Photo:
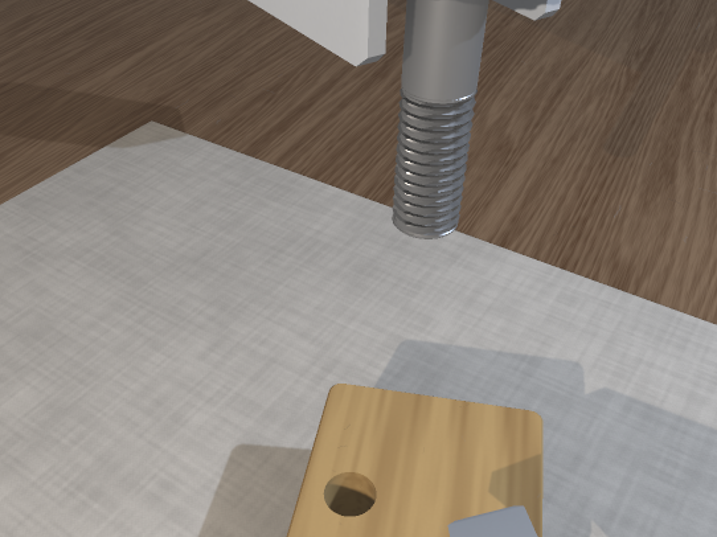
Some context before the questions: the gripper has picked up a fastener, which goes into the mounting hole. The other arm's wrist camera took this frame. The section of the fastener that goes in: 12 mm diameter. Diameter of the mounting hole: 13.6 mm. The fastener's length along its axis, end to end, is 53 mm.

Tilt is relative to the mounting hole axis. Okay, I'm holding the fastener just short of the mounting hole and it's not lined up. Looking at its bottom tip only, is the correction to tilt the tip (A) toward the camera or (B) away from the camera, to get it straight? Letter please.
B
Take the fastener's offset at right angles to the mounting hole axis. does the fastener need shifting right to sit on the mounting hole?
no
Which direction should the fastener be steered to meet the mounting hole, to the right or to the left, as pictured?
It should be steered to the left.
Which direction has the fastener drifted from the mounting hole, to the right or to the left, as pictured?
It has drifted to the right.
